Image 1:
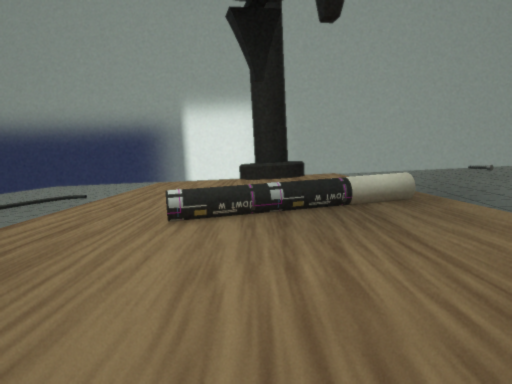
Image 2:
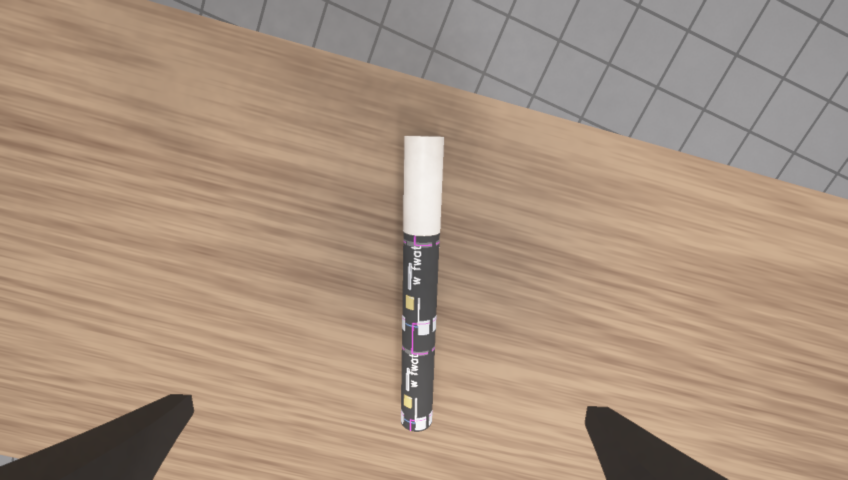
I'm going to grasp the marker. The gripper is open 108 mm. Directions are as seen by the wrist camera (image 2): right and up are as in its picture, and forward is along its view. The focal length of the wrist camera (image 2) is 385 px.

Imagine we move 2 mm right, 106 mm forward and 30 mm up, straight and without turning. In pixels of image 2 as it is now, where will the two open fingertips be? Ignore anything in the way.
[311, 266] and [507, 271]

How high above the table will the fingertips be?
-27 mm

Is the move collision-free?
No

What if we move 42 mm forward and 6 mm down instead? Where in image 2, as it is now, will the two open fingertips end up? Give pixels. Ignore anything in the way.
[258, 373] and [539, 381]

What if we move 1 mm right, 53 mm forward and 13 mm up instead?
[272, 317] and [534, 324]

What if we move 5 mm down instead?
[193, 421] and [585, 432]

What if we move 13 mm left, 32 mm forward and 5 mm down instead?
[211, 379] and [512, 388]
